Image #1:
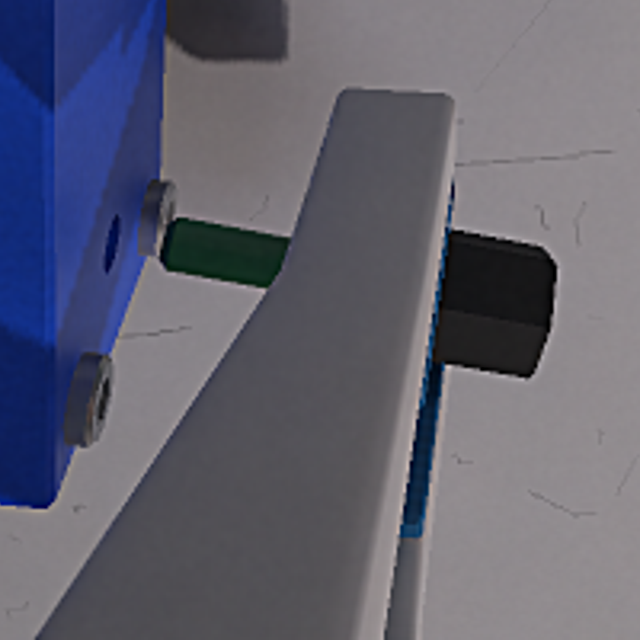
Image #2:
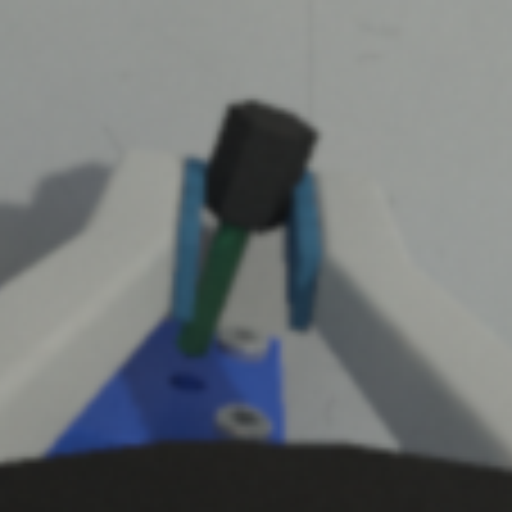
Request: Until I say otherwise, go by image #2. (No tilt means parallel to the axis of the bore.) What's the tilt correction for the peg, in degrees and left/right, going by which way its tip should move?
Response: 7° right
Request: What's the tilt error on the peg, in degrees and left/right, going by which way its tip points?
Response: 7° left
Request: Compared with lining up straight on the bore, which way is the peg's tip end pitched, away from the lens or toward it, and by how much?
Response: Toward the lens, 3°
